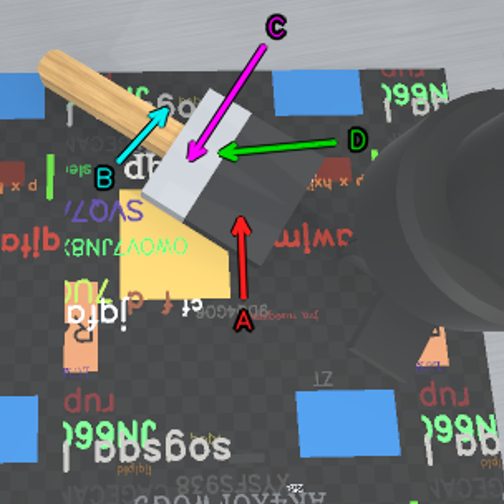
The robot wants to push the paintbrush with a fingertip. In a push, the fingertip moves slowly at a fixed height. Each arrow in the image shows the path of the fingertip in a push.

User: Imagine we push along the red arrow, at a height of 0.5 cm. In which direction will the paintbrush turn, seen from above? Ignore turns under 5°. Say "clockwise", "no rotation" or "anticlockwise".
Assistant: anticlockwise
